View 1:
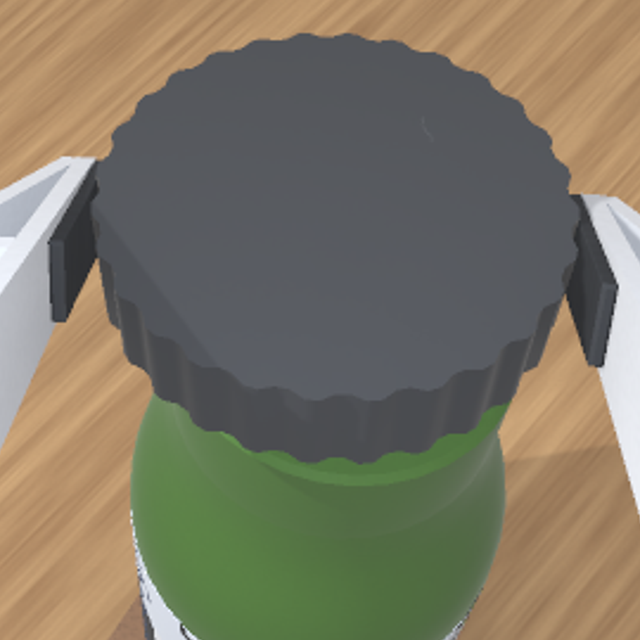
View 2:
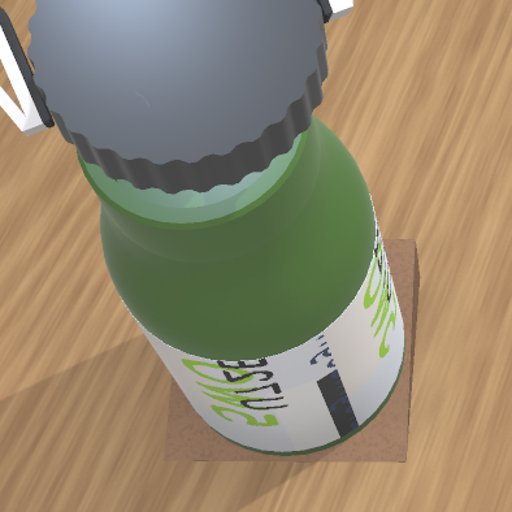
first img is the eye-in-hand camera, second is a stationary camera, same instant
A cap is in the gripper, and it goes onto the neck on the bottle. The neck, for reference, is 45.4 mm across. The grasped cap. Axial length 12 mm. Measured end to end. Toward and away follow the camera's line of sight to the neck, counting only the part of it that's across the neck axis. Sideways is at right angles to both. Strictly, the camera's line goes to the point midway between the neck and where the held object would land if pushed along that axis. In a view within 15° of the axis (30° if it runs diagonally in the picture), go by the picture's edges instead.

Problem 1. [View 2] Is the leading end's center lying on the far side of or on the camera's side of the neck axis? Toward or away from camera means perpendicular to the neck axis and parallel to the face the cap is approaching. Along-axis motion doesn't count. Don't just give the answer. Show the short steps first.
View 2: leading end at (186, 65), neck at (190, 120)
View 1: leading end at (328, 258), neck at (346, 313)
Let g be the gap along the axis, d the offset away from view 2's camera, and s the offset to the right in view 2
s ≈ 3.4 mm
In view 2 it looks 9.5 mm out along the axis: 0.52 g + 0.85 d - 0.01 s = 9.5
In view 1 it looks 5.8 mm out along the axis: 0.55 g - 0.83 d - 0.08 s = 5.8
Solving: g = 14.5 mm, d = 2.3 mm
=> far side

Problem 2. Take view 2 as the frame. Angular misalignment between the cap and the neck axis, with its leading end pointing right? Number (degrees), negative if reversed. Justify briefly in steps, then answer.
Leading end at (186, 65)
10 mm back along its center line: (177, 37)
If it were straight, that would be at (174, 36)
The difference has a component of 2.5 px right
At about 5.62 px/mm, that's 2.5 / 5.62 = 0.4 mm
Its back end leans asin(0.4 / 10) = 2° that way, so its leading end points left
=> -2

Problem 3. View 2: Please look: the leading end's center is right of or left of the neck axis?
right

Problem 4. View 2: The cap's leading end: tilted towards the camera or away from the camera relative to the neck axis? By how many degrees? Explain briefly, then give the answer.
If it were straight, the cap would be seen about 33° from end-on
It's seen about 31° from end-on
Its back end leans 33 - 31 = 2° towards the camera, so its leading end points away from the camera
=> 2° away

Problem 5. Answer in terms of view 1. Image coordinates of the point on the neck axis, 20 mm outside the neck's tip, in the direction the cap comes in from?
(364, 217)

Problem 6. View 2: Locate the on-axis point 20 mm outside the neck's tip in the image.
(166, 66)

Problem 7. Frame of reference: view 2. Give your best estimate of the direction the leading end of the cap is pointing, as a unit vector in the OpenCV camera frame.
[-0.03, 0.32, 0.95]

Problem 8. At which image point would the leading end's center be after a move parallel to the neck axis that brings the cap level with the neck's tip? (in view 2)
(203, 104)

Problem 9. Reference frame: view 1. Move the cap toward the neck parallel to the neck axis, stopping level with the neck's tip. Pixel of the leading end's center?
(318, 325)
